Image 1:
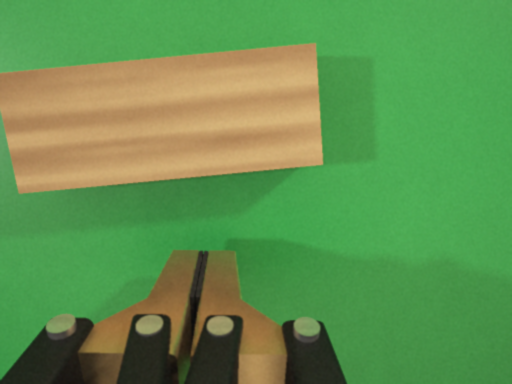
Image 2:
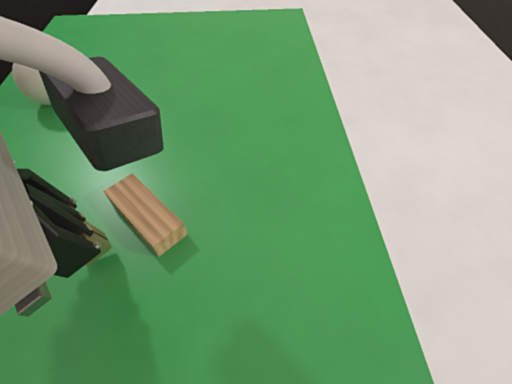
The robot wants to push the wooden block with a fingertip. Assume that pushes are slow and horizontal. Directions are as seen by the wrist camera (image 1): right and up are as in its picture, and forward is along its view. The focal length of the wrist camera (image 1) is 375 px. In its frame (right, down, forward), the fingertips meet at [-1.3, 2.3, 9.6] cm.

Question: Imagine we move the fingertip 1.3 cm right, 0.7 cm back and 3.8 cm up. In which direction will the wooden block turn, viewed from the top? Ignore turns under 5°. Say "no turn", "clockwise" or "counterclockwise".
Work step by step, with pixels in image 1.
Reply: The push goes from [204, 283] to [254, 129].
In image 1, it goes mostly up.
The center of mass is at [170, 120].
The push's line passes right of the center of mass.
Pushing up, right of the center of mass, turns it counterclockwise.
Answer: counterclockwise

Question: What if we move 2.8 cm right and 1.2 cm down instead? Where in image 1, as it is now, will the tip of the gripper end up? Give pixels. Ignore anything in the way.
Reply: [313, 328]
